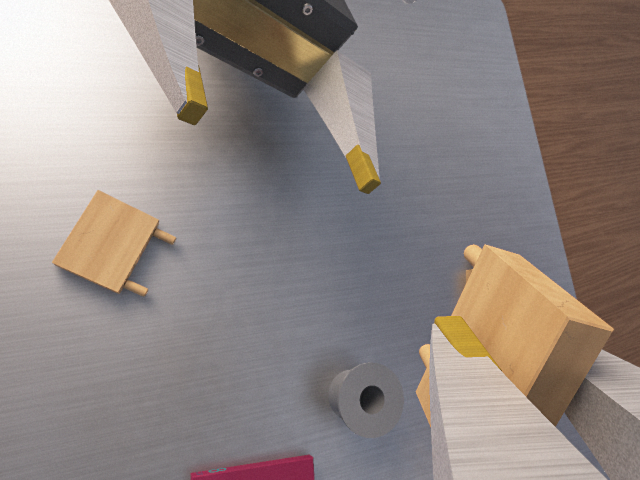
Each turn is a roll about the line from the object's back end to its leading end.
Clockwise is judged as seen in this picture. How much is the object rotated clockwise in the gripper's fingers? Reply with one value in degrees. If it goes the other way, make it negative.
17.3
